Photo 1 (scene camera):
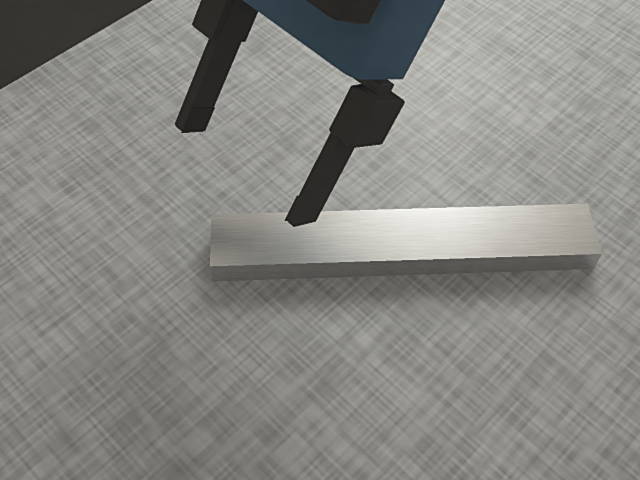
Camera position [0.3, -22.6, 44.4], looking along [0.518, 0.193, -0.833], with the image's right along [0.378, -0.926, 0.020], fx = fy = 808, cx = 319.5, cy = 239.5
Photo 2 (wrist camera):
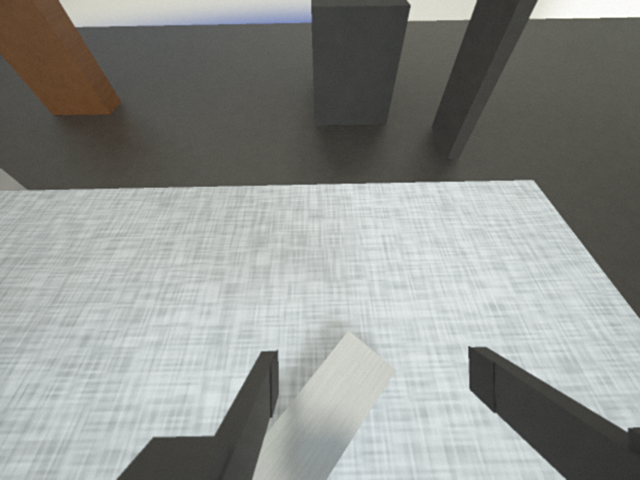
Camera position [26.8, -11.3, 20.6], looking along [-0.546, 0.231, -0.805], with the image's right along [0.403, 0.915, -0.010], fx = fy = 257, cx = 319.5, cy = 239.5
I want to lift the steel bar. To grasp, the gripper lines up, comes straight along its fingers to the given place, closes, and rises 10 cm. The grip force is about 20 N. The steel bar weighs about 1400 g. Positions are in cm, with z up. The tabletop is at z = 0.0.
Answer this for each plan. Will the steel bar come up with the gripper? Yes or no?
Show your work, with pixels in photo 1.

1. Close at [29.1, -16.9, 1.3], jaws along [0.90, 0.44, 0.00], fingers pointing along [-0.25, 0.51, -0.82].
Open fingertips: [386, 184] and [402, 297]
Their height above the table: 1.3 cm
Way in: clear.
The fingers overlap it by 1.3 cm from their tips.
Width at the pads: 3.9 cm
Once gripped, the pads press on it head-on.
Weight: about 1400 g
Center of mass: [403, 241]
The pads can hold that.
Answer: Yes
